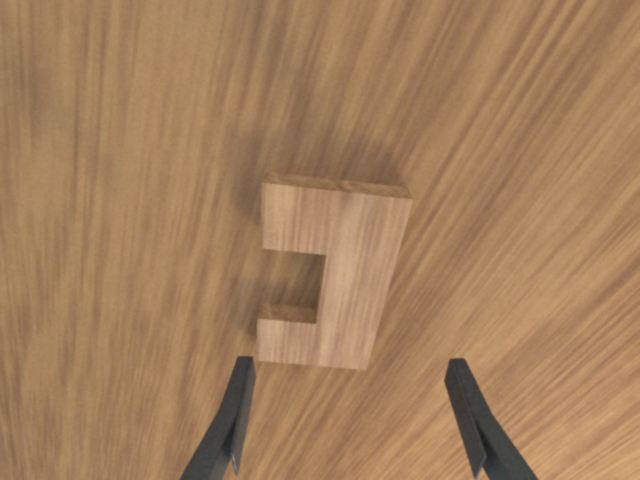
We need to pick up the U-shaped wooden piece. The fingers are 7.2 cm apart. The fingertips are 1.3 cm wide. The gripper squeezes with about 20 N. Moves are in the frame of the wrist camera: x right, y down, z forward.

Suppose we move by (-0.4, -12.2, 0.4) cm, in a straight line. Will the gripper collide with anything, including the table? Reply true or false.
true

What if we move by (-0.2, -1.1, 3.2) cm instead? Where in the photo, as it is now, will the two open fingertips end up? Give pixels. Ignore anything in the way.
(262, 320) and (419, 321)
